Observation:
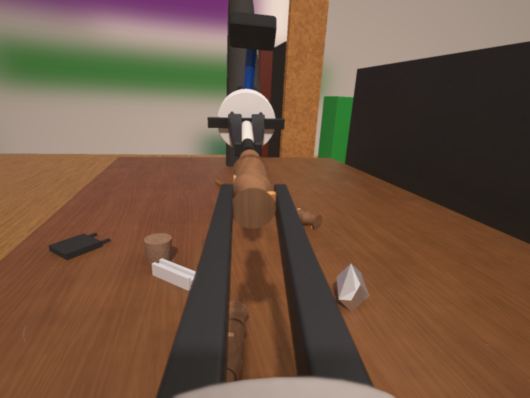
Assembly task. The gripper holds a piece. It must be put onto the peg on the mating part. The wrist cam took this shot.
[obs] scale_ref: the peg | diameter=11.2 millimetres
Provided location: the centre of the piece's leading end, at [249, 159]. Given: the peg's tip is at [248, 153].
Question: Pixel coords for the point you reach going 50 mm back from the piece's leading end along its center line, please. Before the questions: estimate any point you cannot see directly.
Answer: [251, 186]
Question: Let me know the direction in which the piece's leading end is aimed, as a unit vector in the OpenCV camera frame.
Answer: [-0.07, -0.44, 0.90]
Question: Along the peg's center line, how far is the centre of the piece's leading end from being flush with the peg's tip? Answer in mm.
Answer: Can't tell exactly at this size: roughly 24 to 51 mm. A closer look would help.
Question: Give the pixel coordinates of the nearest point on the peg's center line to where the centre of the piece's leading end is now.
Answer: [248, 166]
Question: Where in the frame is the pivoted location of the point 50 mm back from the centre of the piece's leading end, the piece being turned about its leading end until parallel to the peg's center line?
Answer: [251, 186]
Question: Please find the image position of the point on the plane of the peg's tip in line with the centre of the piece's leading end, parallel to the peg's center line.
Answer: [248, 147]
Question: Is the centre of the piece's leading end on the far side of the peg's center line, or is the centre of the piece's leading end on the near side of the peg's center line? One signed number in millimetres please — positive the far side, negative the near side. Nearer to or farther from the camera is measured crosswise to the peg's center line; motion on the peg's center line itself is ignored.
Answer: -5.1
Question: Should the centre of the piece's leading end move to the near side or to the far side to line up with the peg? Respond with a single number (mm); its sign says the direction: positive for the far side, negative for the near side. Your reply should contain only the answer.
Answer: 5.1
